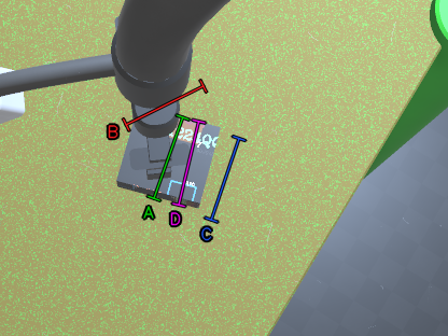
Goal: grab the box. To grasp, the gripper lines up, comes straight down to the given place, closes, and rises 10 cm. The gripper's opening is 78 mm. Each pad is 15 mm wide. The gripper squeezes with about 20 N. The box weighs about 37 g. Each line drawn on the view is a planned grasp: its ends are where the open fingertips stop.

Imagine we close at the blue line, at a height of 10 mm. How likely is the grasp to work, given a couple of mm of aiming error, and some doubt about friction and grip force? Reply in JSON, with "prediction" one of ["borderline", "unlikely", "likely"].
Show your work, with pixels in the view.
Open fingertips: [211, 219] and [239, 138]
Way in: clear.
Between the pads: nothing. They close 6 mm to the side of it.
Answer: {"prediction": "unlikely"}
